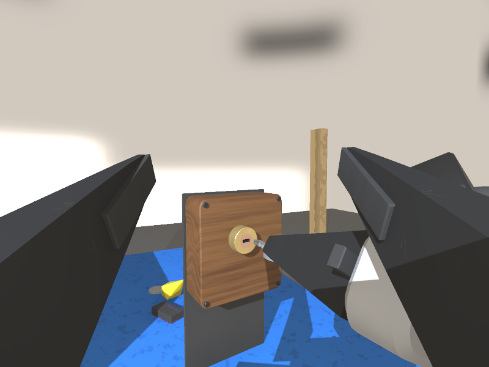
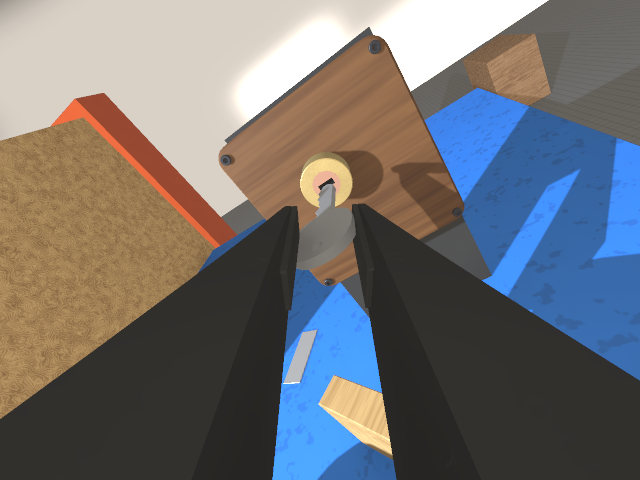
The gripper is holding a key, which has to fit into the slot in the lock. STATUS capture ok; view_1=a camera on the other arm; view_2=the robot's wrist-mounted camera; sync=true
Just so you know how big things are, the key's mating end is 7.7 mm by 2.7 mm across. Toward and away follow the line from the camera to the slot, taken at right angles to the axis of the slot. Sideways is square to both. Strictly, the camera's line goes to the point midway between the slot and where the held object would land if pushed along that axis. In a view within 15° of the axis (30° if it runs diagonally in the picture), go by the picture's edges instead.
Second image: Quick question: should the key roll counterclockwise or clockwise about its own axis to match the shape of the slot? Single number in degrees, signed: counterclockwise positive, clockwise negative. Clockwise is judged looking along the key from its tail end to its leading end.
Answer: 1
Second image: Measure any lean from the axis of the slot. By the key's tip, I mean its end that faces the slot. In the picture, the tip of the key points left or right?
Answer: right
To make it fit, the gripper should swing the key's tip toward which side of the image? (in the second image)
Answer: Left
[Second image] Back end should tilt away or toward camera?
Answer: toward
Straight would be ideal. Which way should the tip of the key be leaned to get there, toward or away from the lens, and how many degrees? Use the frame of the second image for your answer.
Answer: Away from the lens, 4°
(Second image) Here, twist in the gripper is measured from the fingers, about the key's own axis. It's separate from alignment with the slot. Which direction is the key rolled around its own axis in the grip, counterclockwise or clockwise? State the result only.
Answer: counterclockwise
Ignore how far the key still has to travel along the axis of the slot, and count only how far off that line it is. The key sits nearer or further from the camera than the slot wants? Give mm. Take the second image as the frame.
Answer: Nearer, 2.7 mm.
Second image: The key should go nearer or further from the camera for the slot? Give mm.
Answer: Further, 2.7 mm.
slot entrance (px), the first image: (246, 240)
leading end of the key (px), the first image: (254, 240)
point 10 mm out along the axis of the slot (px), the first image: (252, 243)
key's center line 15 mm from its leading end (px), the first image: (262, 245)
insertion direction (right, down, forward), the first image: [-0.53, -0.05, 0.84]
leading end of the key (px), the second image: (327, 187)
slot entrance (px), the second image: (326, 184)
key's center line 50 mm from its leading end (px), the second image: (320, 252)
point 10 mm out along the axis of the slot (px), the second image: (326, 192)
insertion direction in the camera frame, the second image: [-0.01, -0.50, 0.87]
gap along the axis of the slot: 11.8 mm
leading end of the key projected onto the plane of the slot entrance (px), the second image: (326, 179)
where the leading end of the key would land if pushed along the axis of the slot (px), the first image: (247, 238)
